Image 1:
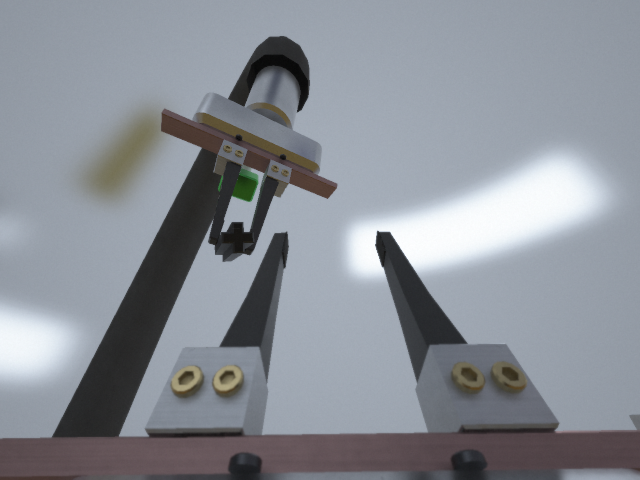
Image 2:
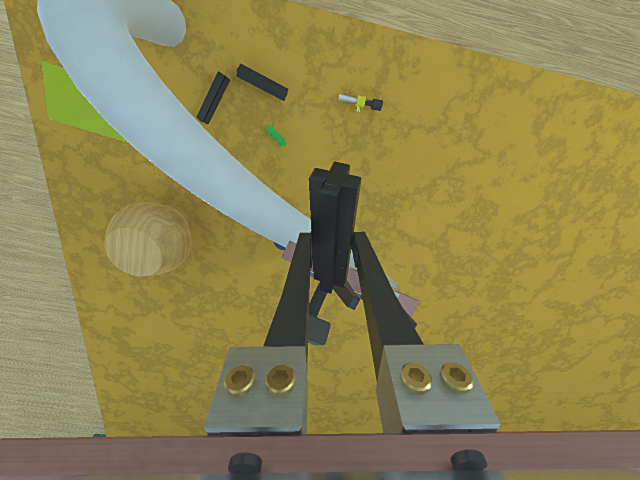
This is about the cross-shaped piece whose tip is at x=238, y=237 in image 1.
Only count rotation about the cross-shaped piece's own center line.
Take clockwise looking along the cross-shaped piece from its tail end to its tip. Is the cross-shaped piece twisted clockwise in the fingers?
Yes

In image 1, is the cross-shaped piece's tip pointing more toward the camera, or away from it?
Toward
